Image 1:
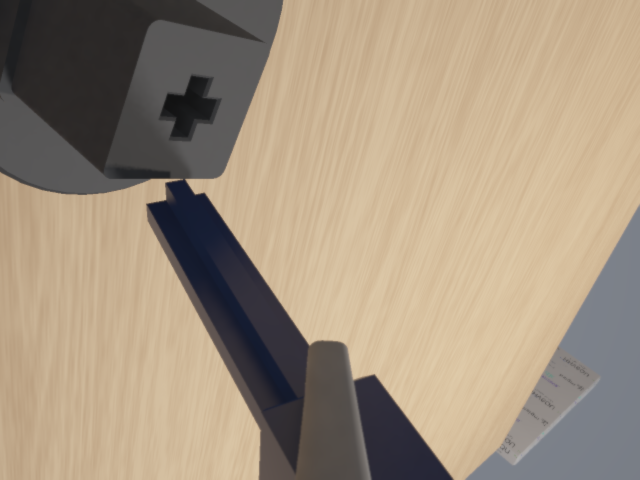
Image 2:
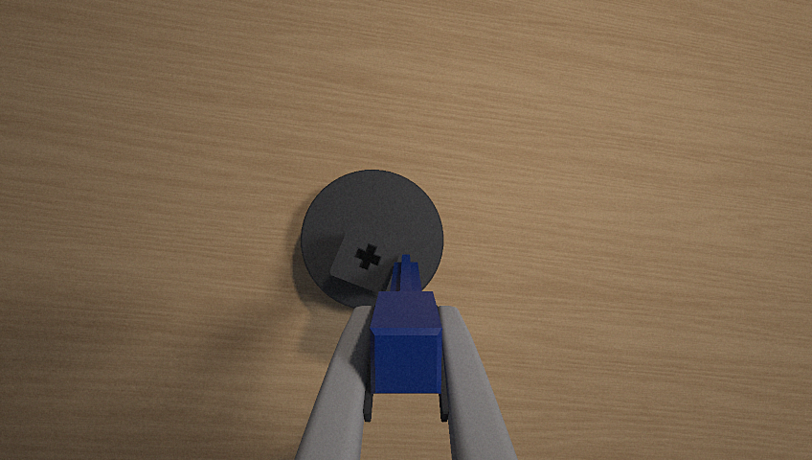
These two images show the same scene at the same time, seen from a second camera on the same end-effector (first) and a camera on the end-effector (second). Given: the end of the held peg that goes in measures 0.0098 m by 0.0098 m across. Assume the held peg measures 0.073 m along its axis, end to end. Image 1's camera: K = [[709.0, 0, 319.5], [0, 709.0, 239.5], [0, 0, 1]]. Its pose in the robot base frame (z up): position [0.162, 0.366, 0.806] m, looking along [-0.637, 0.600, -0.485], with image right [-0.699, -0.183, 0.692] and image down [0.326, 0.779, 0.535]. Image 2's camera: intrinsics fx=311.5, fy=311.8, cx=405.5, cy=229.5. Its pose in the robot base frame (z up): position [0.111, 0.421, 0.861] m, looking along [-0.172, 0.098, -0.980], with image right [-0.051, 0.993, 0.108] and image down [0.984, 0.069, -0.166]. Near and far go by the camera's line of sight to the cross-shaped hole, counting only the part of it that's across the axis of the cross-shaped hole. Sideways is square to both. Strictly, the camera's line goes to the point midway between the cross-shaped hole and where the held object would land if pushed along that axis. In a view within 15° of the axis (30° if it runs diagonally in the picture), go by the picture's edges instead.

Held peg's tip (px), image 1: (175, 205)
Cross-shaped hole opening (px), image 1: (191, 108)
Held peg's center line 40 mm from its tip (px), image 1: (275, 368)
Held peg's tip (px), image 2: (405, 265)
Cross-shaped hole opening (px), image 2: (367, 257)
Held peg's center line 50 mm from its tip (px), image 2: (405, 315)
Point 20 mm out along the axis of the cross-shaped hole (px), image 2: (366, 252)
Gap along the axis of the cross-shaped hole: 1.7 mm
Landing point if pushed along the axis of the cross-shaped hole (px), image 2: (405, 266)
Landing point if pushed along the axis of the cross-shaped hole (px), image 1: (169, 200)
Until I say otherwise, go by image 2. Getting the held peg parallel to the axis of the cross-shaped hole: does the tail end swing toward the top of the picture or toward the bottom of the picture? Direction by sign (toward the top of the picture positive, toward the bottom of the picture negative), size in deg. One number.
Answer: 18
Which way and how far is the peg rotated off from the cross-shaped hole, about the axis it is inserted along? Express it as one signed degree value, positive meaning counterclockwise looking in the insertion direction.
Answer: +22°
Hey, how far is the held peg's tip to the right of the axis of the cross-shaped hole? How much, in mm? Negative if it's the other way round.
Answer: 16.1
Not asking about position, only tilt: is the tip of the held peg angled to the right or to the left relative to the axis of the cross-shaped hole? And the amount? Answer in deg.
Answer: Right, 6°
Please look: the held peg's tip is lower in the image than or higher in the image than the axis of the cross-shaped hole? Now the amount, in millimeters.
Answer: Lower, 3.7 mm
